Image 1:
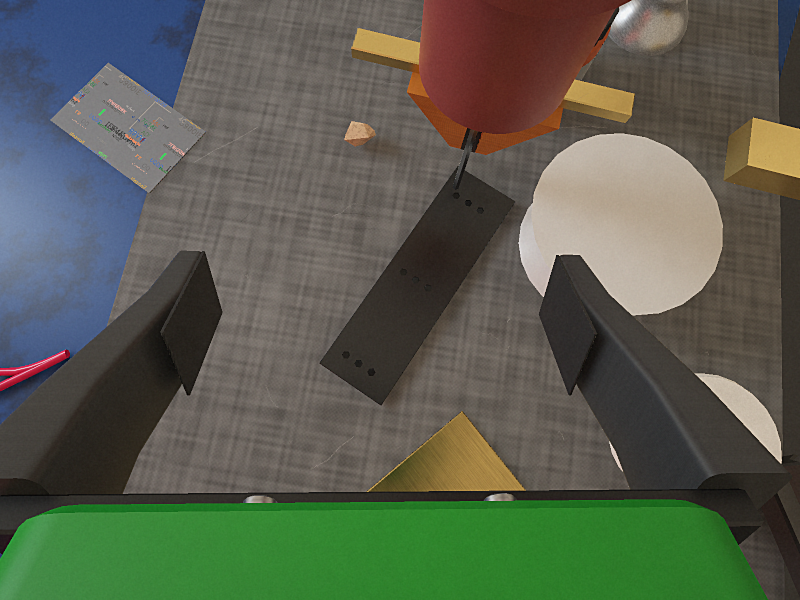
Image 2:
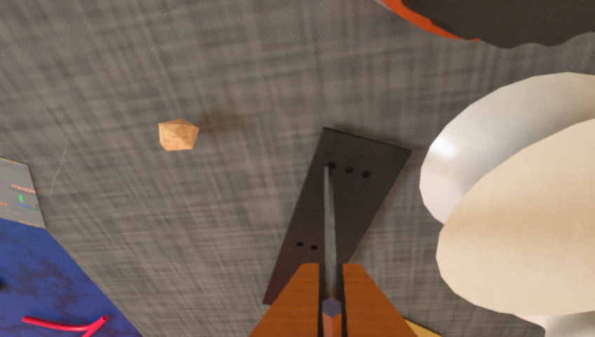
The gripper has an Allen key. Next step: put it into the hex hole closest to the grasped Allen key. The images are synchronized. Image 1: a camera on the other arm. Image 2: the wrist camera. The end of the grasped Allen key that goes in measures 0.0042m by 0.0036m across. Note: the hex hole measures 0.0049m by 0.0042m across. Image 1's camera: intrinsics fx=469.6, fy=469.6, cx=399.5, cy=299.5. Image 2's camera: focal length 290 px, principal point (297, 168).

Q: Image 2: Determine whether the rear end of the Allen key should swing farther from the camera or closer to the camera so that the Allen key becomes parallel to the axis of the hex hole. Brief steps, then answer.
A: Tip at (328, 169)
50 mm back along its center line: (330, 260)
If it were straight, that would be at (330, 255)
The difference has a component of 5.7 px farther from the camera
At about 1.98 px/mm, that's 5.7 / 1.98 = 2.9 mm
Its rear end leans asin(2.9 / 50) = 3° that way, so its tip points closer to the camera
Answer: closer
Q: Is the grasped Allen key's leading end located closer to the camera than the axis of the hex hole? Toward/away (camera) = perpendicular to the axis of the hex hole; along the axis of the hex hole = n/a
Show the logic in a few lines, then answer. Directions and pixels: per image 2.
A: Image 2: tip at (328, 169), hex hole at (332, 165)
Image 1: tip at (455, 186), hex hole at (456, 195)
Let g be the gap along the axis, d the offset away from image 2's camera, and s the offset to the right in image 2
s ≈ -1.9 mm
In image 2 it looks 1.7 mm out along the axis: 0.56 g + 0.83 d + 0.01 s = 1.7
In image 1 it looks 4.9 mm out along the axis: 0.44 g - 0.9 d + 0.08 s = 4.9
Solving: g = 6.6 mm, d = -2.4 mm
Answer: yes
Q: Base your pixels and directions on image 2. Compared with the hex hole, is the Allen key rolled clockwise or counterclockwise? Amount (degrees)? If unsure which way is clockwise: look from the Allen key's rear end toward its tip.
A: Hard to tell from this view: somewhere between 1° clockwise and 32° counterclockwise. I'd look again from closer, or from another side.
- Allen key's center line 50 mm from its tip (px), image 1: (468, 148)
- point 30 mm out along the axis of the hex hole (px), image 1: (463, 173)
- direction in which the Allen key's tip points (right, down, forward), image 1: [-0.01, 0.16, 0.99]
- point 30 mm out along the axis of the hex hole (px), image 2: (334, 206)
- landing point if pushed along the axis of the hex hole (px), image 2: (328, 161)
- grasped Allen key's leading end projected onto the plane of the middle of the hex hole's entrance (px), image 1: (454, 191)
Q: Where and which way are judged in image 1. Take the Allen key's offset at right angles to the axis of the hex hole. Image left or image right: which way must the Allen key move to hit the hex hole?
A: Image right
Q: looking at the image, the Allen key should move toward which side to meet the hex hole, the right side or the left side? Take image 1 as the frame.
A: the right side
